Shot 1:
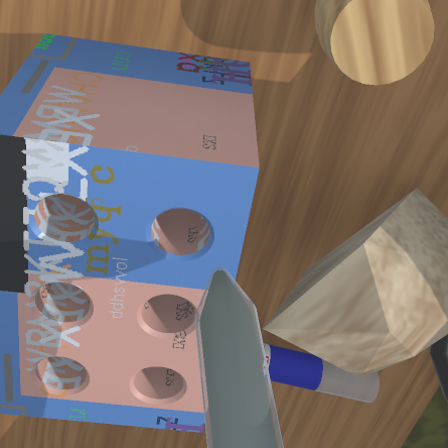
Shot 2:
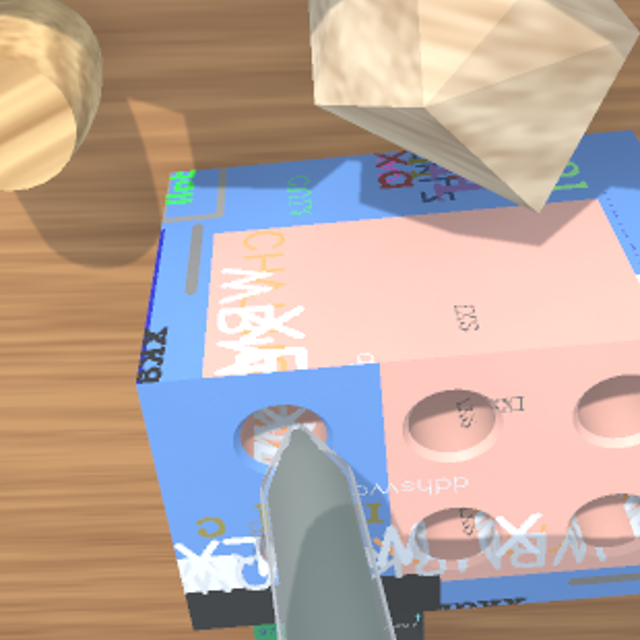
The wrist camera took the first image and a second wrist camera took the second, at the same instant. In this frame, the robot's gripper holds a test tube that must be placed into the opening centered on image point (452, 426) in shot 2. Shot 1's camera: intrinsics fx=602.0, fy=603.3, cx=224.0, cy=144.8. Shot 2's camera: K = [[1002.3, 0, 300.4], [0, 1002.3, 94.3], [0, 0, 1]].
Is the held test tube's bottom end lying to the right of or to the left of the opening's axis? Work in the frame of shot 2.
left

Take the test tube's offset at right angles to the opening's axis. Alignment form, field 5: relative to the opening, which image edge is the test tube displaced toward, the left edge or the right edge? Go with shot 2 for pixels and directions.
Left edge

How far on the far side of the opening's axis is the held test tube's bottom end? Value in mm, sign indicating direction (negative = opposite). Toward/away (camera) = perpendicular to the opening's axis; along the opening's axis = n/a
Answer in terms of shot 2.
-10.1

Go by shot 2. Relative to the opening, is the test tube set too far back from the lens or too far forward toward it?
Too far forward toward the lens, 10.1 mm.

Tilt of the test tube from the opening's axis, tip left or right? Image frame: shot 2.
left

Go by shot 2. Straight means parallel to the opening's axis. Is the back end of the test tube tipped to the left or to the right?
right

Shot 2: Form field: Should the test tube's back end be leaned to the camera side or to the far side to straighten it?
The back end should be leaned 8° to the far side.

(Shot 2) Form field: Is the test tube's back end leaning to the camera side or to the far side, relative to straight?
The back end leans 8° to the camera side.

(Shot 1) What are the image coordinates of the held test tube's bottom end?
(219, 271)

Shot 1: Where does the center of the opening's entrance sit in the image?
(168, 317)

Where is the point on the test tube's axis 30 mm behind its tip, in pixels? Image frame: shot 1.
(238, 401)

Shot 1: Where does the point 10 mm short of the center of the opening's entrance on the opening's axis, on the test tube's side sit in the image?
(164, 349)

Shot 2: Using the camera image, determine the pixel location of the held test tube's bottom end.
(297, 432)

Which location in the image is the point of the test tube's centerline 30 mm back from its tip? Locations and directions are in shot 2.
(329, 602)

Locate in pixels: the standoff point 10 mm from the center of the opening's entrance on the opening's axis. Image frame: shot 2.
(463, 480)

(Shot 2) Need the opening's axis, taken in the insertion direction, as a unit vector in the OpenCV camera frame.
[-0.03, -0.48, 0.88]

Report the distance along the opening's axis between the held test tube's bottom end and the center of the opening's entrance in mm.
7.2 mm

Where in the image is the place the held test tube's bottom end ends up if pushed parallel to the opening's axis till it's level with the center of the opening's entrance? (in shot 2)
(296, 395)

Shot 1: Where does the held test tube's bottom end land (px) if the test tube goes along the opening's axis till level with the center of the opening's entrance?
(219, 249)
